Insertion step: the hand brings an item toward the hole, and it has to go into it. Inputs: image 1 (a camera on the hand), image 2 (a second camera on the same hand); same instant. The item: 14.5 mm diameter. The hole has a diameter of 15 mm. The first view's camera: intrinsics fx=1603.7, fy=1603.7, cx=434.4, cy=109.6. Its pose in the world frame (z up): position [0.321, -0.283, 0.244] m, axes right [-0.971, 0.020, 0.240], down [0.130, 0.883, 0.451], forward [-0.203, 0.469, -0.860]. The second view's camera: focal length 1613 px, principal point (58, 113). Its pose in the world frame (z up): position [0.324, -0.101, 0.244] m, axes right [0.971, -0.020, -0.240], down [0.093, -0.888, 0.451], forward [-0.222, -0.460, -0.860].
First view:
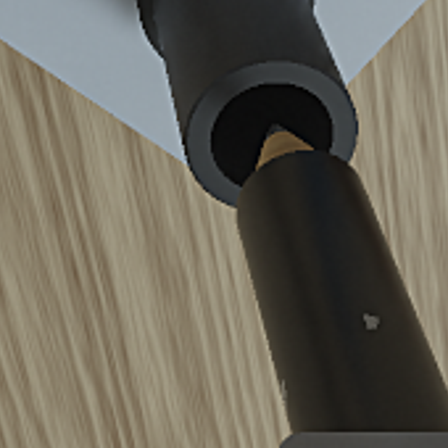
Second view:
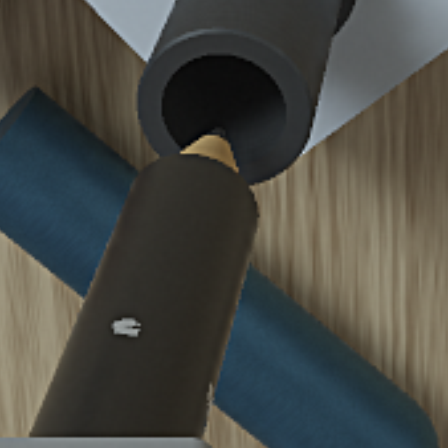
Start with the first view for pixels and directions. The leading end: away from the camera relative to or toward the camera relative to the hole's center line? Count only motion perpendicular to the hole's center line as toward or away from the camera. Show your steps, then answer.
The first view: leading end at (275, 129), hole at (272, 138)
The second view: leading end at (218, 133), hole at (223, 111)
Let g be the gap along the axis, d the offset away from the first view's camera, and s the offset to the right in the first view
s ≈ 0.6 mm
In the first view it looks -0.8 mm out along the axis: 0.49 g + 0.87 d = -0.8
In the second view it looks 2.6 mm out along the axis: 0.47 g - 0.78 d + 0.4 s = 2.6
Solving: g = 1.8 mm, d = -1.9 mm
Answer: Toward
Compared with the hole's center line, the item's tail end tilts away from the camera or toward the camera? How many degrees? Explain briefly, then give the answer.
If it were straight, the item would be seen about 29° from end-on
It's seen about 29° from end-on
Its tail end leans 29 - 29 = 0°
Answer: 0°
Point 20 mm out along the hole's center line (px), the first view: (300, 223)
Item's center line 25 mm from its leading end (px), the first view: (311, 238)
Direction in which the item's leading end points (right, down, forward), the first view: [-0.24, -0.45, 0.86]
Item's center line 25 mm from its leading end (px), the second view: (182, 243)
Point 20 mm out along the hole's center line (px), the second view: (195, 194)
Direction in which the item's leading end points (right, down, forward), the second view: [0.24, -0.45, 0.86]
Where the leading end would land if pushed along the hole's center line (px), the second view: (221, 126)
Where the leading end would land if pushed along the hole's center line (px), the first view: (273, 123)
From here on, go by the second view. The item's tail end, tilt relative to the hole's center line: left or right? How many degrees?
0°
